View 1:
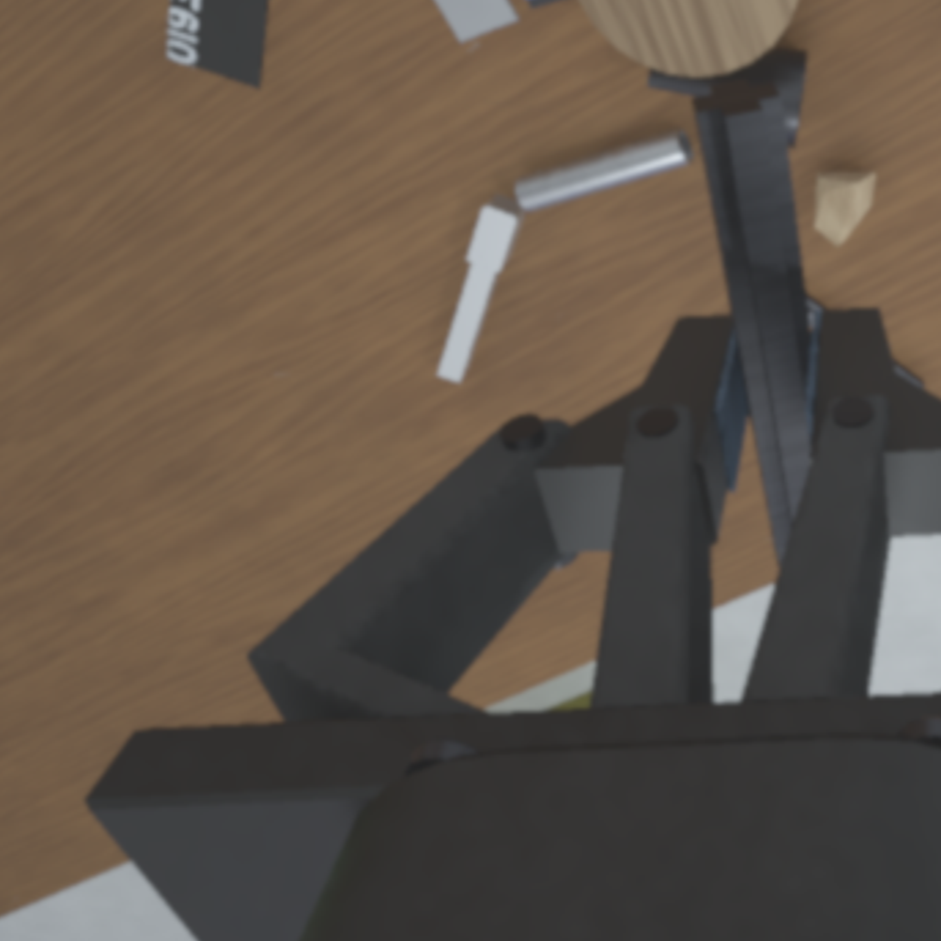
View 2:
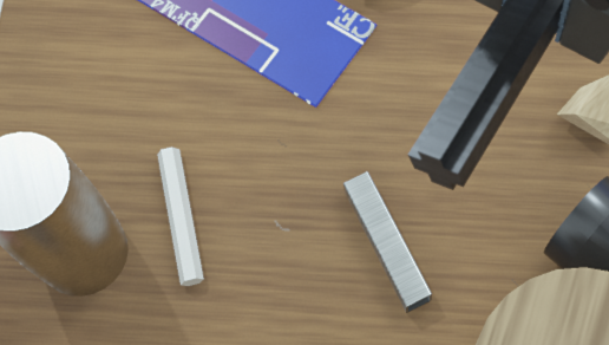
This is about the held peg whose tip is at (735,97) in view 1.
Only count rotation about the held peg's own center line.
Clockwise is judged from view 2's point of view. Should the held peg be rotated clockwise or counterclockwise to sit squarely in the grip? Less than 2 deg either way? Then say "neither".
clockwise

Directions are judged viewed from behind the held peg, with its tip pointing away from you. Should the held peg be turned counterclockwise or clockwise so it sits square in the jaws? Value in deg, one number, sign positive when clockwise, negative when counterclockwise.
-18.6

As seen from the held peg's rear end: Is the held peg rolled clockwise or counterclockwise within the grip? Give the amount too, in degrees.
clockwise, 18.6 deg

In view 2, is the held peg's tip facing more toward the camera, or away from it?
toward
